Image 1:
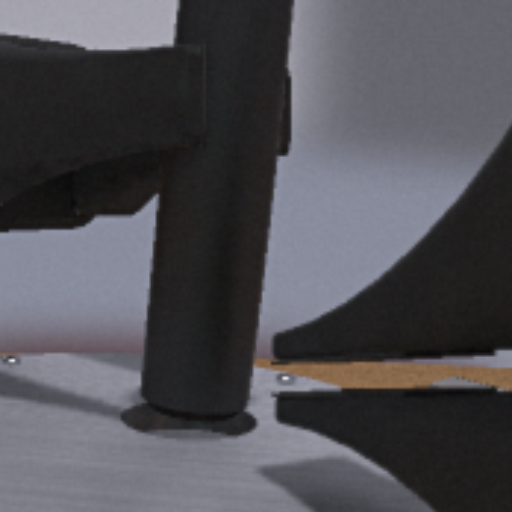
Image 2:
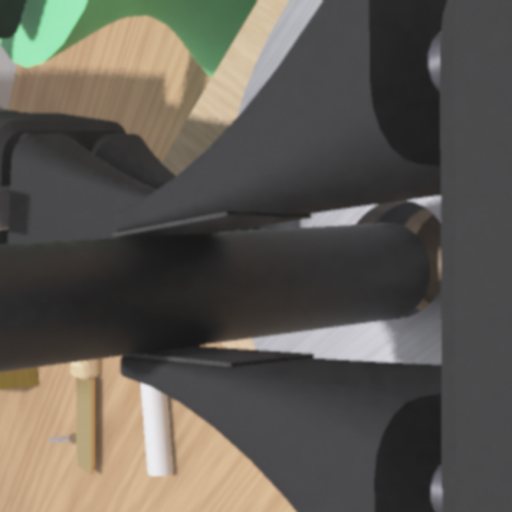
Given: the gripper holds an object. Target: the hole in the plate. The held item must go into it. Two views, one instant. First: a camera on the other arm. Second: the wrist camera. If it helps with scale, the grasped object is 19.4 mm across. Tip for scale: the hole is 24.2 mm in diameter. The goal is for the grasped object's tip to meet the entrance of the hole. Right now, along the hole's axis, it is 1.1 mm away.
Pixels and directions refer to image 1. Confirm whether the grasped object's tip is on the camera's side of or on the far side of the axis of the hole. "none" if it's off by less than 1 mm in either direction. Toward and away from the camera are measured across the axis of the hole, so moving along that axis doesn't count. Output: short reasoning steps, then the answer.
Image 1: tip at [193, 408], hole at [188, 418]
Image 2: tip at [392, 271], hole at [392, 260]
Let g be the gap along the axis, d the offset away from image 1's camera, and s the offset to the right in image 1
s ≈ 0.7 mm
In image 1 it looks 1.8 mm out along the axis: 0.96 g + 0.29 d = 1.8
In image 2 it looks -0.2 mm out along the axis: 0.61 g - 0.56 d + 0.56 s = -0.2
Solving: g = 1.2 mm, d = 2.3 mm
Answer: Far side
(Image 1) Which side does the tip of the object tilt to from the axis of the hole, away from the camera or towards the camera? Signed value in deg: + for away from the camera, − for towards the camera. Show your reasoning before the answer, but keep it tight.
If it were straight, the object would be seen about 74° from end-on
It's seen about 75° from end-on
Its back end leans 75 - 74 = 1° away from the camera, so its tip points towards the camera
Answer: -1
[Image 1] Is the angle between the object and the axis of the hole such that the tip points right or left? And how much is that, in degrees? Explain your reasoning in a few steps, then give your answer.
Tip at [193, 408]
50 mm back along its center line: [223, 124]
If it were straight, that would be at [206, 122]
The difference has a component of 16.9 px right
At about 5.97 px/mm, that's 16.9 / 5.97 = 2.8 mm
Its back end leans asin(2.8 / 50) = 3° that way, so its tip points left
Answer: Left, 3°
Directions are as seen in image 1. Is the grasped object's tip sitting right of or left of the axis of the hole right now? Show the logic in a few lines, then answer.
Tip at [193, 408], hole at [188, 418]
Gap along the axis ≈ 1.1 mm
Pushed straight in, it lands at [193, 414]
Its miss has a component of 3.9 px right
Scale that way ≈ 5.66 px/mm
Offset = 3.9 / 5.66 = 0.7 mm
Answer: Right
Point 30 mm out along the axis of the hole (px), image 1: [196, 246]
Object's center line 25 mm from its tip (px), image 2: [296, 280]
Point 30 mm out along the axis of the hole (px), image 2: [280, 262]
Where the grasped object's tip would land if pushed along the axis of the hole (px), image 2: [396, 270]
